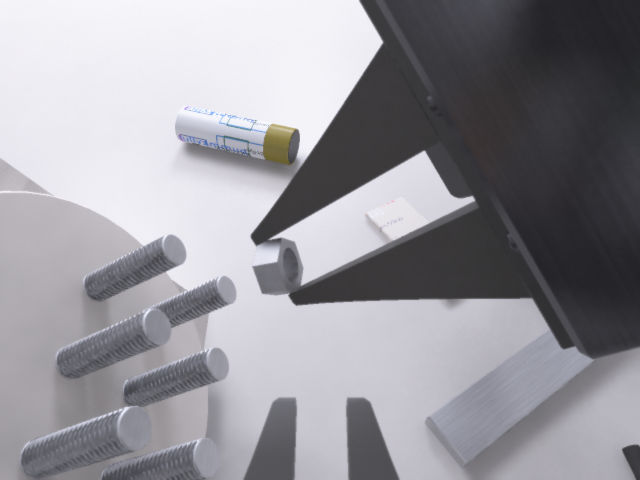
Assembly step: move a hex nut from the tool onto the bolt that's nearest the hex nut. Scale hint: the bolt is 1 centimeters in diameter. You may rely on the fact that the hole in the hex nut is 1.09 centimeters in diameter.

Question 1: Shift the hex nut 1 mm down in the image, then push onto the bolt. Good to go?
Not yet. Swing the hex nut's back end 12 deg up in the image, pivoting on its leading end. Then make that move, and push it straight on.

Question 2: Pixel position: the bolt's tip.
[227, 289]

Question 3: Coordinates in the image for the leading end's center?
[266, 269]

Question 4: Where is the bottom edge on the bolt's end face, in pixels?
[233, 302]

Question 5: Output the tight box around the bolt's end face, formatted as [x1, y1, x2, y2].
[217, 275, 237, 303]

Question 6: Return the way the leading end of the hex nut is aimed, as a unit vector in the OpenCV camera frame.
[-0.92, 0.17, 0.36]

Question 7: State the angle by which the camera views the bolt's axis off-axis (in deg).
56 deg

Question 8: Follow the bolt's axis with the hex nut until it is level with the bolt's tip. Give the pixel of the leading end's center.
[226, 286]

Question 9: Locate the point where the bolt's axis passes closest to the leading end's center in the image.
[267, 272]
